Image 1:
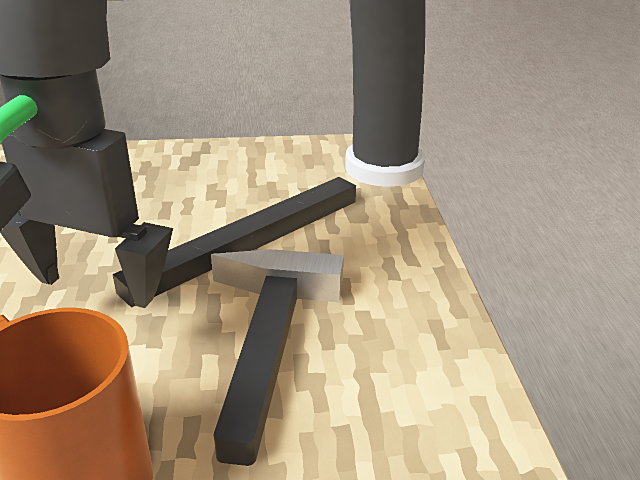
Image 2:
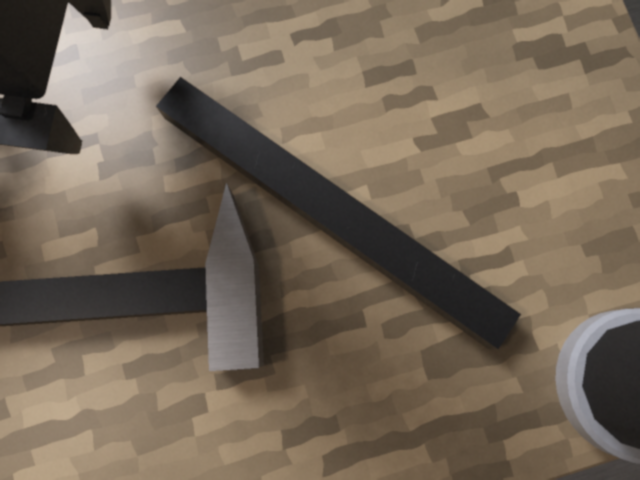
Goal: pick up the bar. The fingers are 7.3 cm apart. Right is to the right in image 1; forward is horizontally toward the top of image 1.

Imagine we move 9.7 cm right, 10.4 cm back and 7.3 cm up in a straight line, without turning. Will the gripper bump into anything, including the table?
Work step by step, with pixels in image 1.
Path of the gripper's tip: (96, 291) to (194, 303)
Height above the table: 4.2 cm to 11.5 cm
Nothing is in the way.
Answer: No
